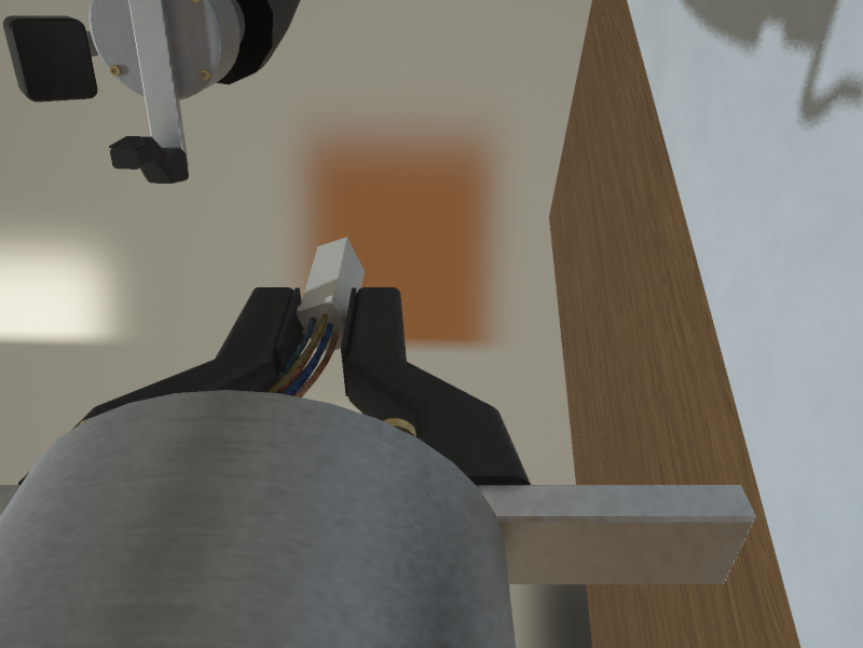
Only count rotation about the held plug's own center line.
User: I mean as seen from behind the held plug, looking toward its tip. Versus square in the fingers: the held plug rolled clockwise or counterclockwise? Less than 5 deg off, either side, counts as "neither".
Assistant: Counterclockwise
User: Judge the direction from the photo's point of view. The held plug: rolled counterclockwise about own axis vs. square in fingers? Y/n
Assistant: Yes
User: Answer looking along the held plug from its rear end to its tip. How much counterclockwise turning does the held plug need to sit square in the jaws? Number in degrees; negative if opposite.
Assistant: -20.3
